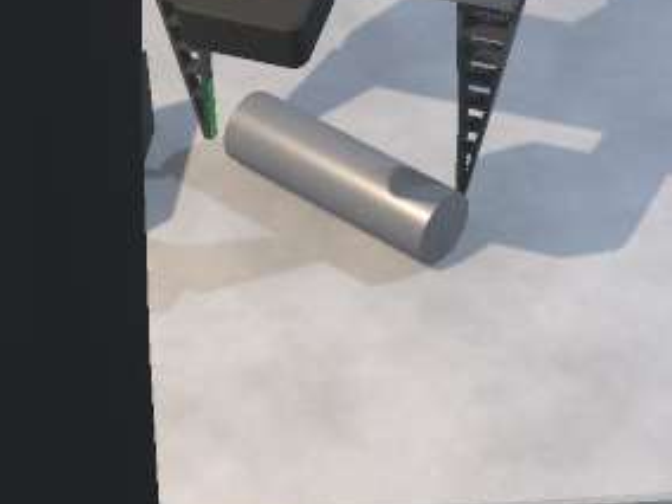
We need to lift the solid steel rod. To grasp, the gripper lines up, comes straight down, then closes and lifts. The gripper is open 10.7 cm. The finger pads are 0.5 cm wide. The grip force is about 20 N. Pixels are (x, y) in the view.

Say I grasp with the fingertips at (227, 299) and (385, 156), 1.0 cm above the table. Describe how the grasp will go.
It's held firmly, and lifts cleanly.
